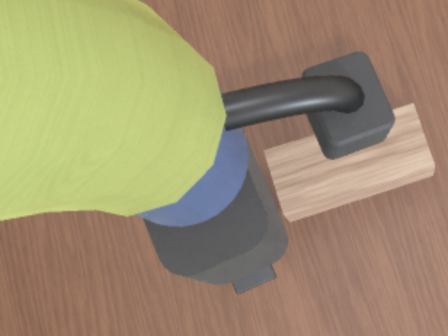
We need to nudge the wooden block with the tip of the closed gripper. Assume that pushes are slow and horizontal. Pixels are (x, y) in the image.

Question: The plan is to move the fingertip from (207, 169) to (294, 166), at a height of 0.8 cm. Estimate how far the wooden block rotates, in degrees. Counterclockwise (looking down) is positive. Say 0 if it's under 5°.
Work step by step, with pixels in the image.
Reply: In the image, it goes mostly right.
The center of mass is at (350, 163).
The push's line passes through the center of mass.
Pushing right, through the center of mass, slides it with almost no turn.
Answer: 0
